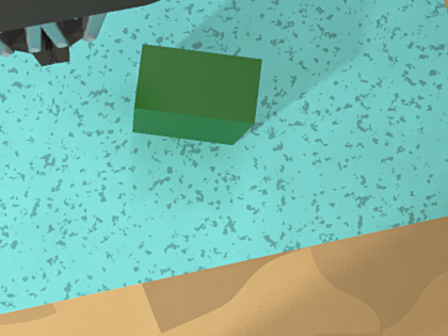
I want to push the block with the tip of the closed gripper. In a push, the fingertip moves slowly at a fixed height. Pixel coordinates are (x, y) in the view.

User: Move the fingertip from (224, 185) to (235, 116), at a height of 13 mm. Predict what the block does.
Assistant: It slides, and turns counterclockwise by about 30° (seen from above).
